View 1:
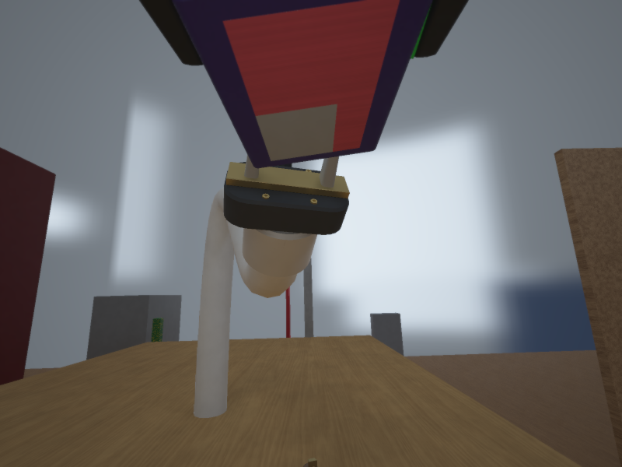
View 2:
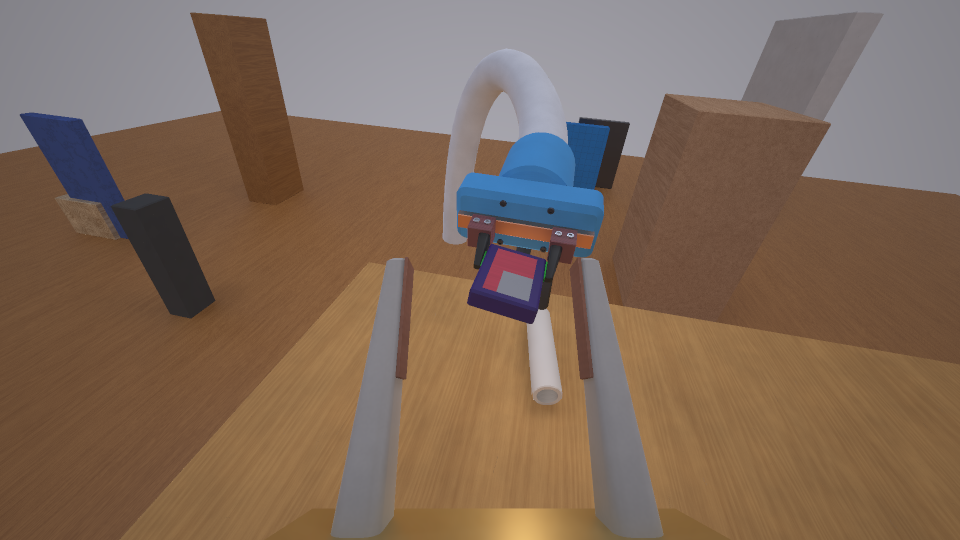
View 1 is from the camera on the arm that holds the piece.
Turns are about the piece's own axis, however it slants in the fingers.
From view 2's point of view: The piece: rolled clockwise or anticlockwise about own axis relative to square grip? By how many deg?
7° clockwise
